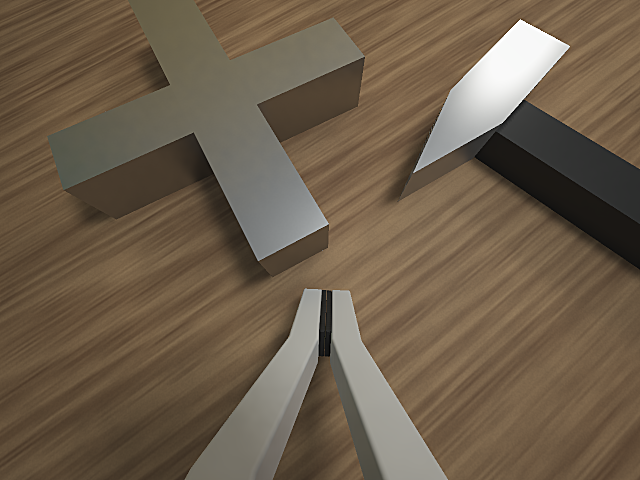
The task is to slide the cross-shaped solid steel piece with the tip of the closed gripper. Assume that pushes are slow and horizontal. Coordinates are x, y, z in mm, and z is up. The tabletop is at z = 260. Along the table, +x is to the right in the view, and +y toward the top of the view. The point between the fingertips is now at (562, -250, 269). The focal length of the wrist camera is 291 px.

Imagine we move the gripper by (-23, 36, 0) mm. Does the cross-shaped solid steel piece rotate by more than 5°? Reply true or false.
false
